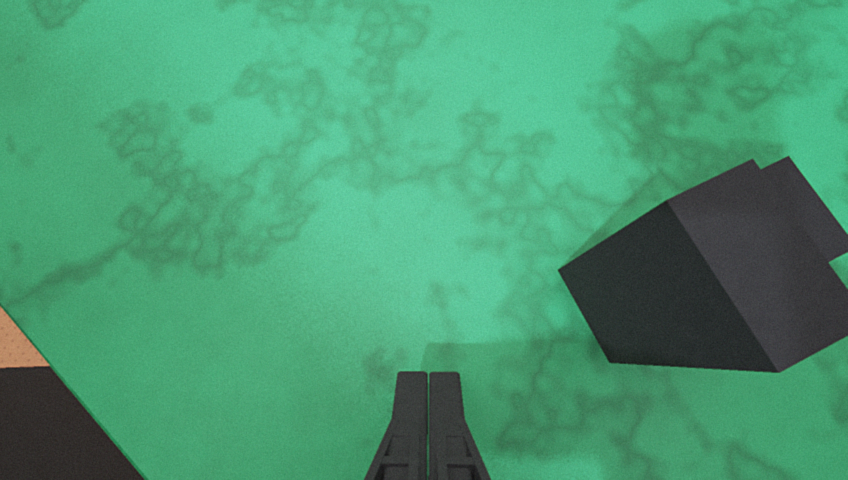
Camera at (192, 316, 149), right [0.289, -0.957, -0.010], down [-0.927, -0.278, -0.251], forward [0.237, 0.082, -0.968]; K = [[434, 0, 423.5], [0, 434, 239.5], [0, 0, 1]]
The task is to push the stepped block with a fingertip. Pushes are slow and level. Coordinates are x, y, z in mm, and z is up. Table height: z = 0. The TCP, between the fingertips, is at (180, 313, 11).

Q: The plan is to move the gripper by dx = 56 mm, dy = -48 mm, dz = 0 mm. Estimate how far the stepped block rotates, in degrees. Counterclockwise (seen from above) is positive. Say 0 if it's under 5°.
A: -12

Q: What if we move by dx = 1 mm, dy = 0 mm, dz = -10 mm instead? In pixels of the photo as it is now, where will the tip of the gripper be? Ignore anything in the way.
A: (429, 388)
